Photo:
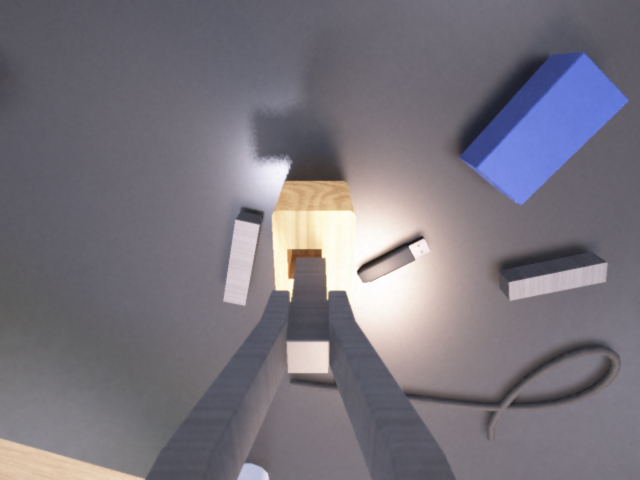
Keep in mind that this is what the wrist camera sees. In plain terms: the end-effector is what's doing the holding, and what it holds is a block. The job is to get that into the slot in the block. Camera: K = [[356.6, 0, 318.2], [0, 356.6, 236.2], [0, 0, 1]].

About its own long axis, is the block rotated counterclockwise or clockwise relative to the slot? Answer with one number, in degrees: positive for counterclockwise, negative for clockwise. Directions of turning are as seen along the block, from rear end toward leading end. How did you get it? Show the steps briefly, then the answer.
Across its leading end, its midline runs from [296, 270] to [325, 270]
Matched to the slot, that would run from [296, 270] to [325, 270]
So it's rolled about 0°
Final answer: 0
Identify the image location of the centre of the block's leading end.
[311, 270]
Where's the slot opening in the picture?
[304, 264]
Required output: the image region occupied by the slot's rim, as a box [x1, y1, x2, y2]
[286, 248, 322, 279]
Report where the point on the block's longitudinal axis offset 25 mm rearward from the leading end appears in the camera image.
[310, 296]
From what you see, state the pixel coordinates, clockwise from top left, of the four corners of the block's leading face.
[296, 257], [326, 257], [325, 282], [296, 282]
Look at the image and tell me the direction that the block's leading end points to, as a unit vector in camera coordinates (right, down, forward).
[0.00, -0.42, 0.91]
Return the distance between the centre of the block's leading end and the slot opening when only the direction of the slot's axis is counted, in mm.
5.3
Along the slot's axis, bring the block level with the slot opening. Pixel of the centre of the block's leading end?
[311, 265]
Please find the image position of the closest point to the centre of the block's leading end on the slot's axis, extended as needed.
[304, 269]
